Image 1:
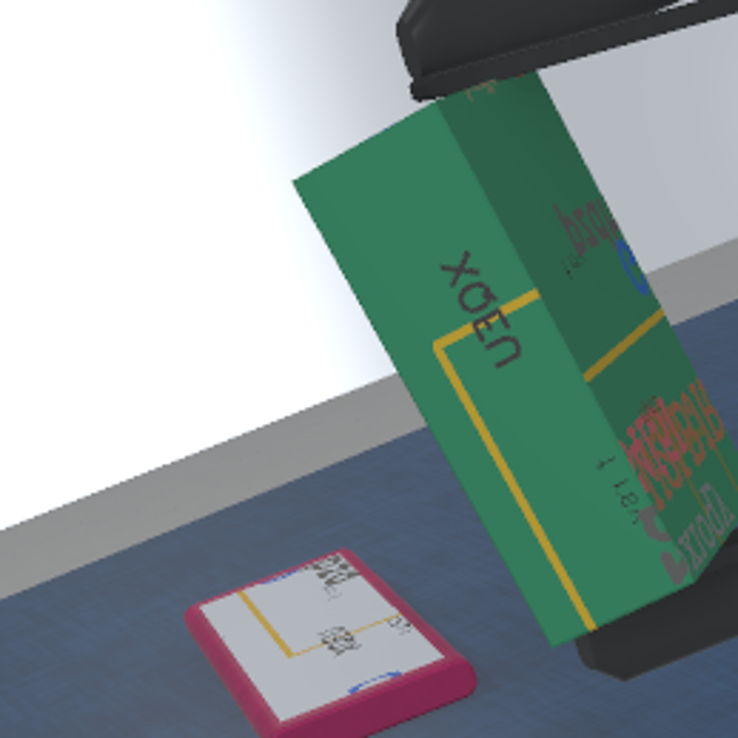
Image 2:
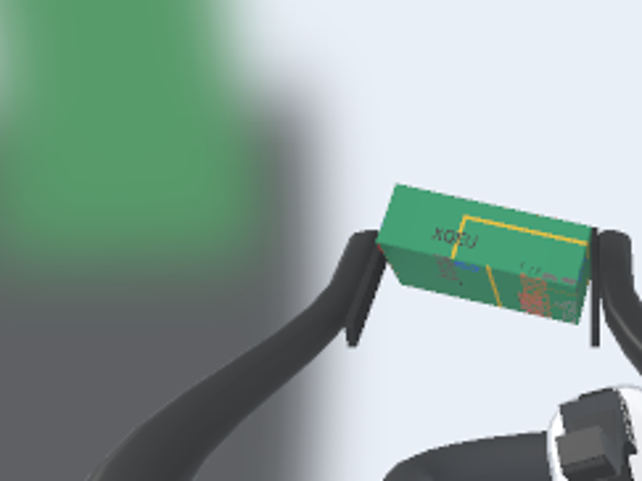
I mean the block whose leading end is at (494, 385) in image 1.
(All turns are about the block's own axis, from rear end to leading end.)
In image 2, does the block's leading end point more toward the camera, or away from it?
Away

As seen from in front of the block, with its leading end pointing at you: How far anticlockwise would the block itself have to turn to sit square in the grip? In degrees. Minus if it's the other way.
-13
